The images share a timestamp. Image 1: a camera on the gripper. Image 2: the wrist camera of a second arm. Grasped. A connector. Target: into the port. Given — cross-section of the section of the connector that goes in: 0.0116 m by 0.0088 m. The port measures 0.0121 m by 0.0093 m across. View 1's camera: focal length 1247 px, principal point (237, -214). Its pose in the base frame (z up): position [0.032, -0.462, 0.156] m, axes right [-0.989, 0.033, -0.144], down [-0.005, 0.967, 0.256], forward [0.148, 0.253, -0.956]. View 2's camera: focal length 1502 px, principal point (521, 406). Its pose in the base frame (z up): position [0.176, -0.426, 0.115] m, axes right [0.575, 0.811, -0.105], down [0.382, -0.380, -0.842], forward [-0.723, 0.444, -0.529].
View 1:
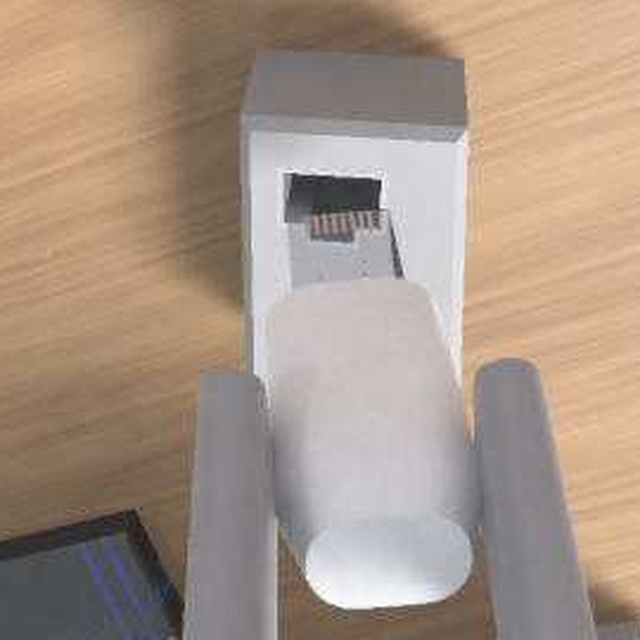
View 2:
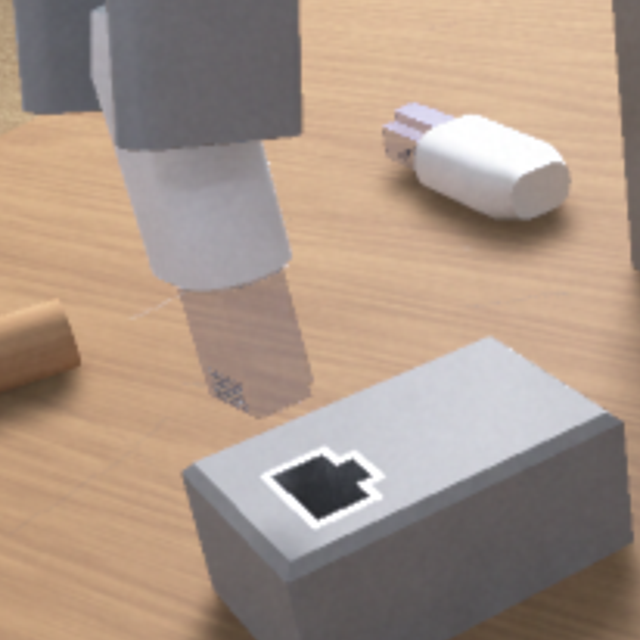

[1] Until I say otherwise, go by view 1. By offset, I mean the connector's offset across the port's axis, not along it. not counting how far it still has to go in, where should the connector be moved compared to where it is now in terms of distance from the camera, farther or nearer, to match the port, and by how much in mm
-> farther, 4.1 mm
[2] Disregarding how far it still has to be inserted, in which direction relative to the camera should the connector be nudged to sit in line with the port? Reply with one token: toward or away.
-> away
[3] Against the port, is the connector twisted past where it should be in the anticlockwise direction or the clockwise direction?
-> anticlockwise
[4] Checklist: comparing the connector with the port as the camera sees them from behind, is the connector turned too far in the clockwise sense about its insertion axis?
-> No
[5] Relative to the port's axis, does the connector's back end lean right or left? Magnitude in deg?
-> right, 9°
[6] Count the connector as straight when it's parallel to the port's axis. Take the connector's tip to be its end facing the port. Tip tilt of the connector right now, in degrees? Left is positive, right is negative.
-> +9°
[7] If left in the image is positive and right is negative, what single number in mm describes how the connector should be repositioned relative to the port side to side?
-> +1.3 mm
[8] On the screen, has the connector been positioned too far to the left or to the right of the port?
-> It has been positioned too far to the right.
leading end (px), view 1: (339, 236)
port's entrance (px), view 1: (331, 200)
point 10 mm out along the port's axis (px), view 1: (325, 250)
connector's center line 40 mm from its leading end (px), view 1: (384, 532)
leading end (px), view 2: (260, 397)
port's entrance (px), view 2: (320, 486)
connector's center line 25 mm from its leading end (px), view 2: (197, 177)
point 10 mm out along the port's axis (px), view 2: (304, 412)
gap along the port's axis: 12.9 mm
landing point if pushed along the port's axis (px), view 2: (282, 493)
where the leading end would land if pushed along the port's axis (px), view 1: (345, 174)
